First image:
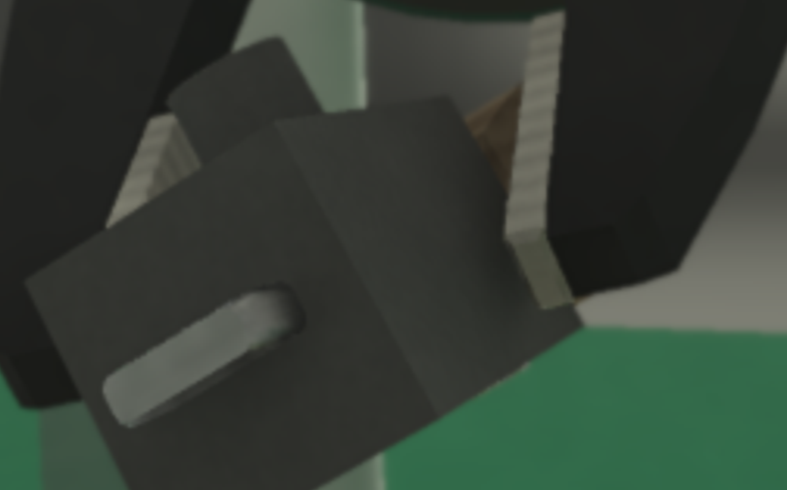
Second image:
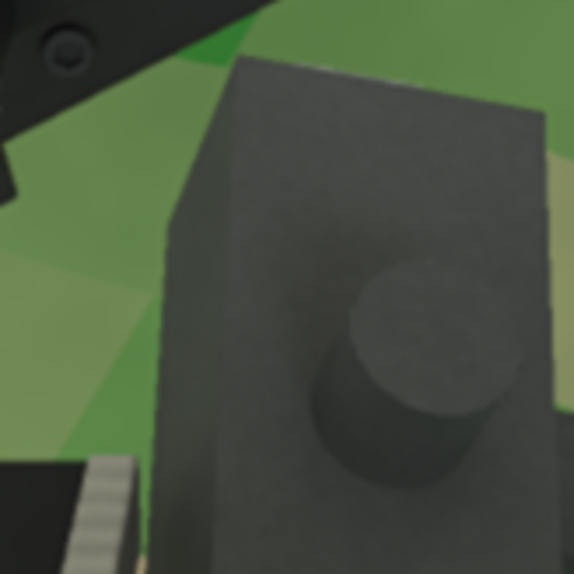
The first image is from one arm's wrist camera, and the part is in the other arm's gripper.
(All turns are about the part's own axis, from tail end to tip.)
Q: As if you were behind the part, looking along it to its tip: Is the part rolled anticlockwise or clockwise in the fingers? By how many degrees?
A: Clockwise, 17°
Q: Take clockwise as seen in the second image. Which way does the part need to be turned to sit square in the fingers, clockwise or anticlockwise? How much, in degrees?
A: Anticlockwise, 17°
